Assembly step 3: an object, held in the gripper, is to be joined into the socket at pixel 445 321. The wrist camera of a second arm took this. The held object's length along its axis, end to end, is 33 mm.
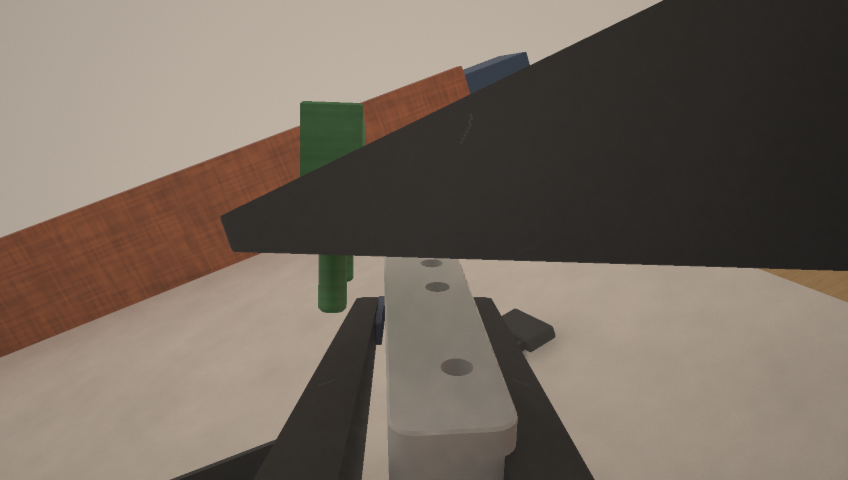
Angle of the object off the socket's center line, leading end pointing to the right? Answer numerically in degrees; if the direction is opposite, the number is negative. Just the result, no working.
-2
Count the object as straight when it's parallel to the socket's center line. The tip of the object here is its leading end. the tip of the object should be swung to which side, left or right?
right
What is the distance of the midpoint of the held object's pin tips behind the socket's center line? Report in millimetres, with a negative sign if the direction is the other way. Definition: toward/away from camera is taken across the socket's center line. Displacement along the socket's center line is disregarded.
4.1
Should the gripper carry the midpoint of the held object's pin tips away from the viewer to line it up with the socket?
no
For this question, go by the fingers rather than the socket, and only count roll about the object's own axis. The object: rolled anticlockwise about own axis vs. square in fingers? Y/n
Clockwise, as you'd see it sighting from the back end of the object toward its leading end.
yes
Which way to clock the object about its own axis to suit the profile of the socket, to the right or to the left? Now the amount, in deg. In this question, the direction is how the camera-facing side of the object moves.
left, 1°
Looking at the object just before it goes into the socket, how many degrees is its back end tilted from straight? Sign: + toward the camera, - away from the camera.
-14°
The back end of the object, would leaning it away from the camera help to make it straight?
No
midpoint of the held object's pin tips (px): (338, 293)
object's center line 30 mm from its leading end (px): (339, 137)
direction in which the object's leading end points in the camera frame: [-0.02, 1.00, 0.08]
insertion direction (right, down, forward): [0.00, 0.95, 0.32]
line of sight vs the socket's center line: 63°
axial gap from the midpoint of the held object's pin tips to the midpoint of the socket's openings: 4.6 mm
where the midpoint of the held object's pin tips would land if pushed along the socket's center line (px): (339, 315)
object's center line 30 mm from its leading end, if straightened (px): (329, 138)
